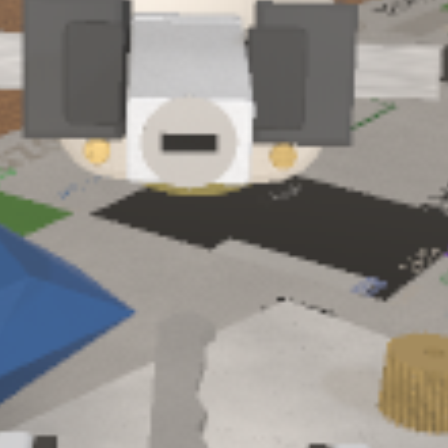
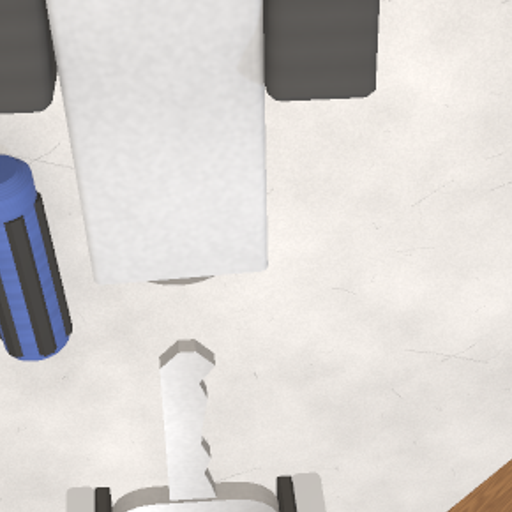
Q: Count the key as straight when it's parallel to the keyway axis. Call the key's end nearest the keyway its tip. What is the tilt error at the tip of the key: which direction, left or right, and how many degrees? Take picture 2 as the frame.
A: Right, 1.7°

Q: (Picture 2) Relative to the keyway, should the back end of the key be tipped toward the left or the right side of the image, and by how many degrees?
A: Toward the right side, 1.7 degrees

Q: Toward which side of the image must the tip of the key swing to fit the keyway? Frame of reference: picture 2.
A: Left

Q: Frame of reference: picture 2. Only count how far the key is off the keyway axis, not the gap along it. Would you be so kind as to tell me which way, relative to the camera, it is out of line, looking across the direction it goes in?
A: Away from the camera

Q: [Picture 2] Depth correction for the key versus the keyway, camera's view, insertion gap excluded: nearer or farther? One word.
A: nearer

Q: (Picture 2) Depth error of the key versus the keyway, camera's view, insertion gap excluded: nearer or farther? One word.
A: farther
